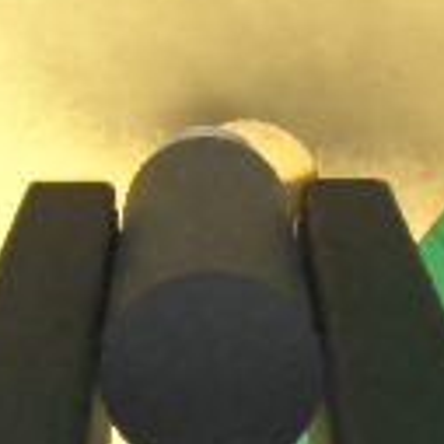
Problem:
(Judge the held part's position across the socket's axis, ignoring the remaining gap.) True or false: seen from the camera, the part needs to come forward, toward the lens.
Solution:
False
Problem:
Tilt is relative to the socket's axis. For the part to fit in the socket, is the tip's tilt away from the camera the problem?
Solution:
Yes
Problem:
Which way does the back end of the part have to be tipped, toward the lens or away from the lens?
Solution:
Away from the lens
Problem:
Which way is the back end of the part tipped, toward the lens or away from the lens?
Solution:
Toward the lens
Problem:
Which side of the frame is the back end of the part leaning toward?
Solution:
Right
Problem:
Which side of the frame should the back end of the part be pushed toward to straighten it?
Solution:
Left
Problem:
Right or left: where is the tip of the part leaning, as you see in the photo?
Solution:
left
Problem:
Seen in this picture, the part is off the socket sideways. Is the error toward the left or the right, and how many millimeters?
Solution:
Toward the left, 4 mm
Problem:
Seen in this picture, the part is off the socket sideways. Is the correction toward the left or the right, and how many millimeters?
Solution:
Toward the right, 4 mm
